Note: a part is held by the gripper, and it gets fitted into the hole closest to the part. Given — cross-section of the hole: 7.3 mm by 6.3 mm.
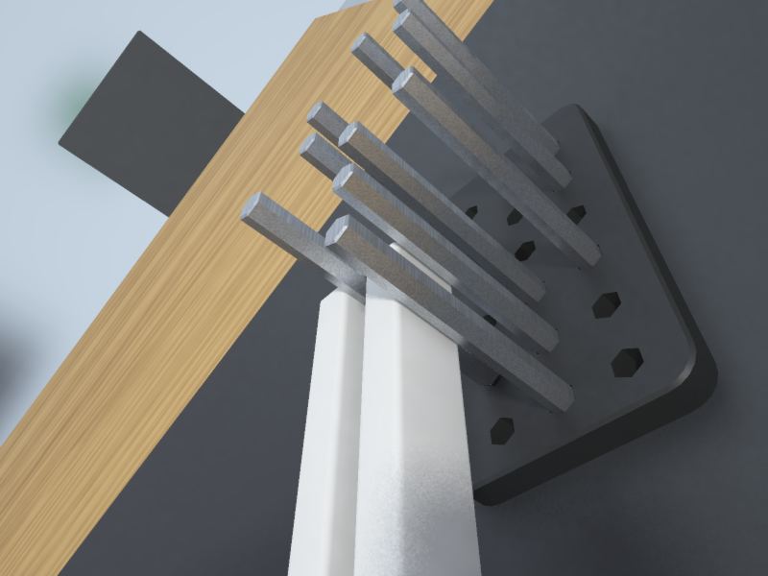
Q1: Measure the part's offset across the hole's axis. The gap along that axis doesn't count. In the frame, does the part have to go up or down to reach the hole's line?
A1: It has to go up in the frame.
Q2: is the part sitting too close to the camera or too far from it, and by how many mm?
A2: too close to the camera, 0.6 mm
